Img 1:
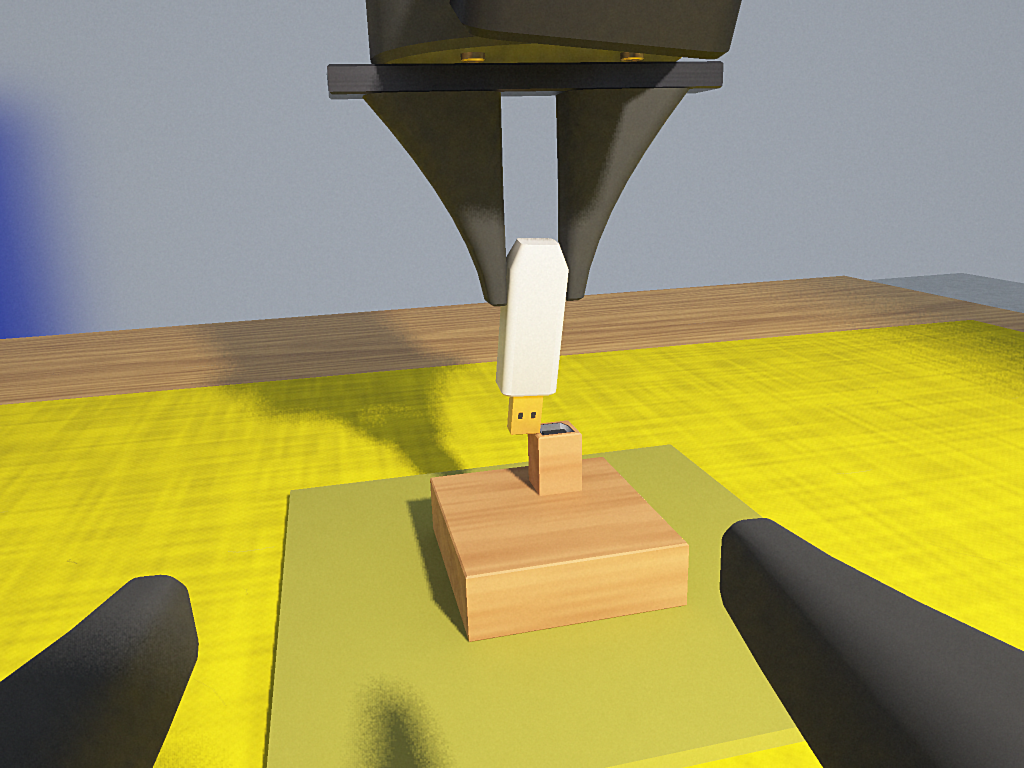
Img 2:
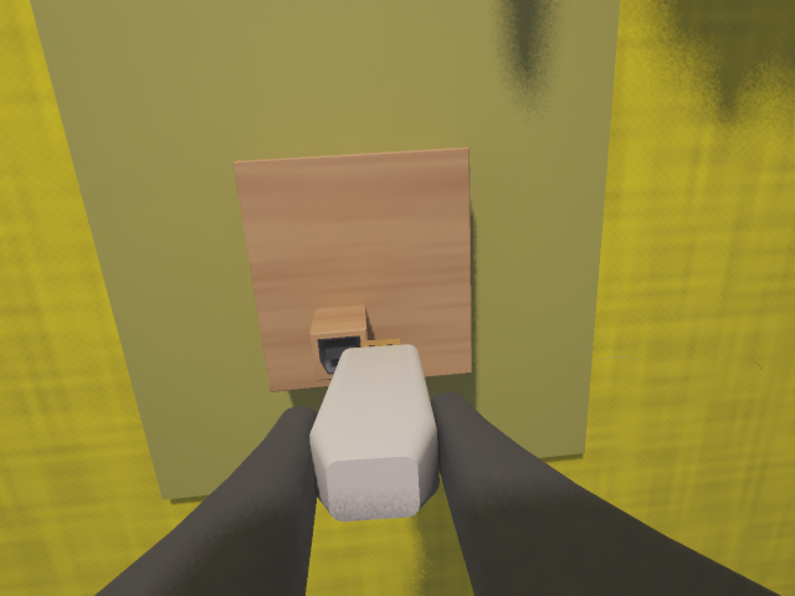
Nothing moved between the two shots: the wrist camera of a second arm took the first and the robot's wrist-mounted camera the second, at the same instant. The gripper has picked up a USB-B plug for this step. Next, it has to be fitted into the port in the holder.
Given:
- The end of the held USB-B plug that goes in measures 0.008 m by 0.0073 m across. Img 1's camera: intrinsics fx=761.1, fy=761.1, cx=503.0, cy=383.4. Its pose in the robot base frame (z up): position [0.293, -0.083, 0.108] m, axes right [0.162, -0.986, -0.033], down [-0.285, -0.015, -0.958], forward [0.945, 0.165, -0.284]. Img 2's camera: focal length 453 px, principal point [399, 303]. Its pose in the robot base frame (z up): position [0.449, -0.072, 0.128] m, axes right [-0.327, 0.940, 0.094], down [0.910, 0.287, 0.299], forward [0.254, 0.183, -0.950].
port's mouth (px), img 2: [340, 355]
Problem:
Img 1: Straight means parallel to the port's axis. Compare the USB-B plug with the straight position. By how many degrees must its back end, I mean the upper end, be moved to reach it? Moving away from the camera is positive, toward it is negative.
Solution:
+7°
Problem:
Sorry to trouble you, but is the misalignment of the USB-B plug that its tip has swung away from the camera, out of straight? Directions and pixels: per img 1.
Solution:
Yes
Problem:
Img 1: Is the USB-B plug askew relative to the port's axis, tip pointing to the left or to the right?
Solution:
left
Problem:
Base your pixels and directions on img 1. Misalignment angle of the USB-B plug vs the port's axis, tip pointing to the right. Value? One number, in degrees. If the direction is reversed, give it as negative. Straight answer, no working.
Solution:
-6
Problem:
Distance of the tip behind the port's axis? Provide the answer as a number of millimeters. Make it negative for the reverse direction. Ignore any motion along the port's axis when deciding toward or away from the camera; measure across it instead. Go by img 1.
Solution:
-2
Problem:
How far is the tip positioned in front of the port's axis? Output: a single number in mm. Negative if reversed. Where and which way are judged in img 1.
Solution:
+2
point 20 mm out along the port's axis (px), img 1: [553, 357]
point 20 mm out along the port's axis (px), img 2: [337, 402]
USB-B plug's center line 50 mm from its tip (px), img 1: [537, 246]
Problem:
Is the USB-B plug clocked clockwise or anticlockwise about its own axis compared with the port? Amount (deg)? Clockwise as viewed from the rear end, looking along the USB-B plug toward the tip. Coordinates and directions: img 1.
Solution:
0°
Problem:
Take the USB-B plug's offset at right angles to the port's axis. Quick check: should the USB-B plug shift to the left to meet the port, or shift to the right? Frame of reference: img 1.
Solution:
It should shift to the right.
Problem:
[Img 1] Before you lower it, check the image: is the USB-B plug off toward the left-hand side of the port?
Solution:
Yes
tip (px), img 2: [382, 355]
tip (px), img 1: [521, 428]
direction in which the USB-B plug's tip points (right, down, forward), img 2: [-0.02, -0.16, 0.99]
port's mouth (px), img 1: [554, 428]
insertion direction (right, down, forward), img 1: [0.03, 0.96, 0.28]
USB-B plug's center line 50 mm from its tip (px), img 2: [373, 482]
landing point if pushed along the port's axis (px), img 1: [522, 431]
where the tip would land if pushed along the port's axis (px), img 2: [382, 354]
